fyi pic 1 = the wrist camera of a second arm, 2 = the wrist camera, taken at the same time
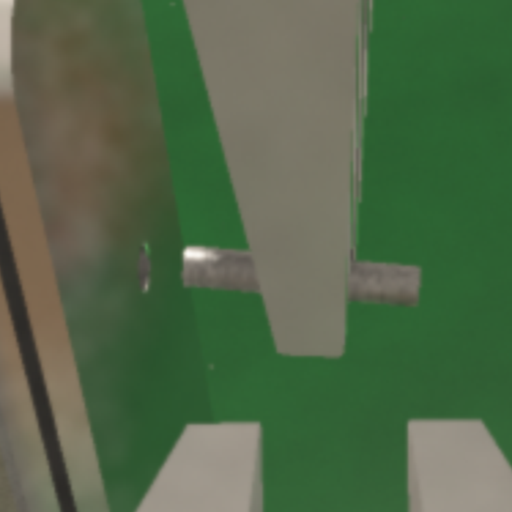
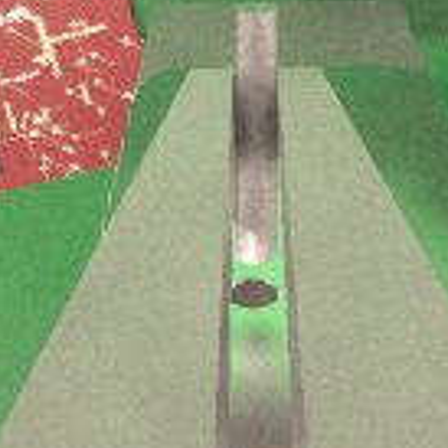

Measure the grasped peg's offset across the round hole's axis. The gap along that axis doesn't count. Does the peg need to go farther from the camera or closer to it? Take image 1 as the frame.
Farther from the camera, by 0.7 mm.
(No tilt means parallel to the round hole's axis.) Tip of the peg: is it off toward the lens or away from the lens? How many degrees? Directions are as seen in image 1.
Toward the lens, 2.8°
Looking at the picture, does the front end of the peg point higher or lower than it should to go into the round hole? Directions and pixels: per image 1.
higher
